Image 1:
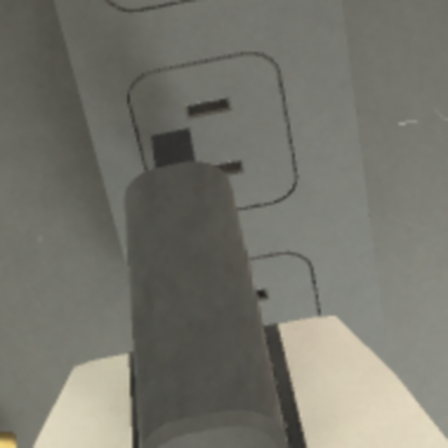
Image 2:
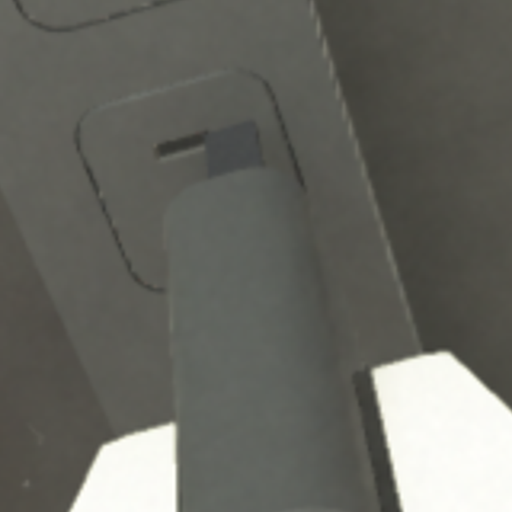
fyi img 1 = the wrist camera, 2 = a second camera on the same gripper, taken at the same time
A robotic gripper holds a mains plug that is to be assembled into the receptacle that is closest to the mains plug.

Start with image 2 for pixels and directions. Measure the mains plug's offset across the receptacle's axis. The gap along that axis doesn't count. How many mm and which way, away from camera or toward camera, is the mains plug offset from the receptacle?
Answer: 3 mm toward the camera.
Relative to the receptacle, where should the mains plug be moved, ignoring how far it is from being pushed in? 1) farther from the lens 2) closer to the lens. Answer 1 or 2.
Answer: 1
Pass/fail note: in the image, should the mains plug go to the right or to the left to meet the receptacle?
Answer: To the left
